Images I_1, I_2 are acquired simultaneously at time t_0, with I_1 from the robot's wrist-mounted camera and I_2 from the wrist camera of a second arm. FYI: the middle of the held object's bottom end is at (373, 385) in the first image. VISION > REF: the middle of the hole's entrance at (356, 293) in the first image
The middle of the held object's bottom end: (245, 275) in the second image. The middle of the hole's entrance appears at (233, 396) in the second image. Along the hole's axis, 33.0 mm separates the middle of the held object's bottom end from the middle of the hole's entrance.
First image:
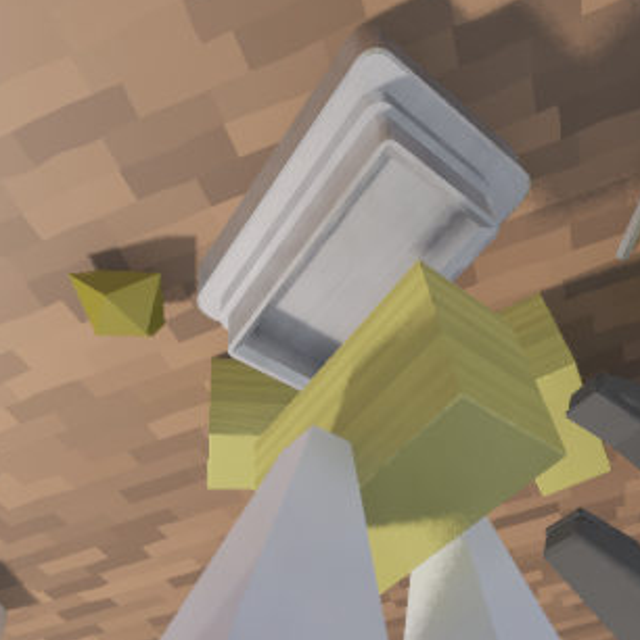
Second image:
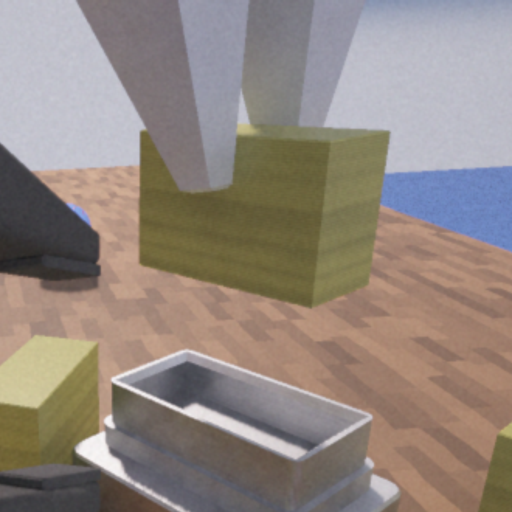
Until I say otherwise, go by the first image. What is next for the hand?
It's lined up and straight, so slide it straight in.
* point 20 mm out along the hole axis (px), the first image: (367, 348)
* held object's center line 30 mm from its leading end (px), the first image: (397, 504)
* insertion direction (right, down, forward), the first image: [-0.10, -0.75, 0.65]
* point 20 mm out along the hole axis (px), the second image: (238, 325)
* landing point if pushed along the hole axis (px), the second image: (236, 396)
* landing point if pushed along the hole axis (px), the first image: (354, 290)
